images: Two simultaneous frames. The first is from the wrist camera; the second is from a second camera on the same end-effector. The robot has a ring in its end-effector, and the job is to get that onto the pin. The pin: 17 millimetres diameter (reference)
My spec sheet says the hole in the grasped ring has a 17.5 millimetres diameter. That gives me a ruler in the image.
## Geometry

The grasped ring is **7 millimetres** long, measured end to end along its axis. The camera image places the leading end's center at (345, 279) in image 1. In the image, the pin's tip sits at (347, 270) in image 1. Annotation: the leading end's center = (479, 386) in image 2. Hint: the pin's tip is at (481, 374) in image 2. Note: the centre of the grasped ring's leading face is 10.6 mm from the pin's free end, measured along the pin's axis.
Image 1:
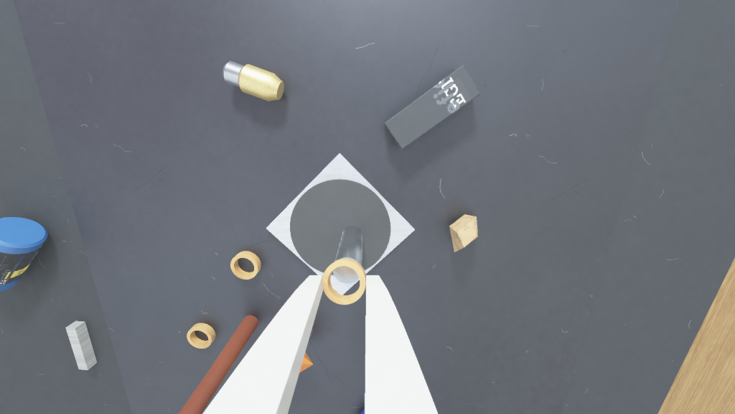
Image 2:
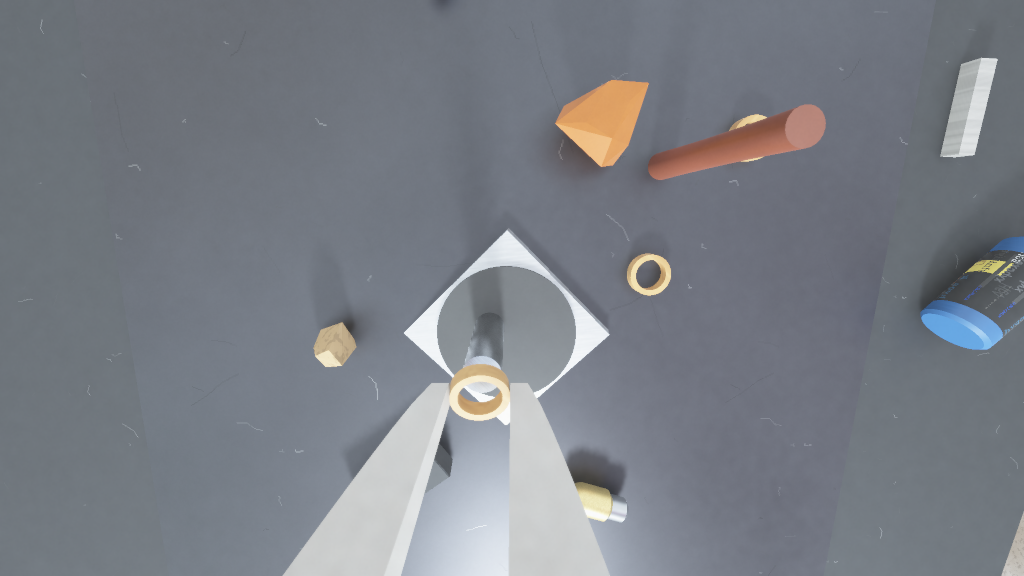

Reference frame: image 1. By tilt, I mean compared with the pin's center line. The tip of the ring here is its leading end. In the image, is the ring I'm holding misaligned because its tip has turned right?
Yes
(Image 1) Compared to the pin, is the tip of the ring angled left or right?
Right.
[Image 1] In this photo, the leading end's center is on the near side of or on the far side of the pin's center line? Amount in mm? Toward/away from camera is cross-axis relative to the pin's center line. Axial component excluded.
Far side, 0.1 mm
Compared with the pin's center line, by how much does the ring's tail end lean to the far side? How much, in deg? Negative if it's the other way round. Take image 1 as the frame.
-15
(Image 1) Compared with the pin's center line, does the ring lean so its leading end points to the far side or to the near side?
Far side
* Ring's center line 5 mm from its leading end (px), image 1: (344, 281)
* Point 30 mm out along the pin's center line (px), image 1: (342, 298)
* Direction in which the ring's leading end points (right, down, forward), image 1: [0.08, 0.03, 1.00]
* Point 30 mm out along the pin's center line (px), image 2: (475, 412)
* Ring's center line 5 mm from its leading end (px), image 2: (480, 395)
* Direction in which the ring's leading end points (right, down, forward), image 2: [-0.08, -0.49, 0.87]
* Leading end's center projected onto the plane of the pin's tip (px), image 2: (481, 374)
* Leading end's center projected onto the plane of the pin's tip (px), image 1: (347, 270)
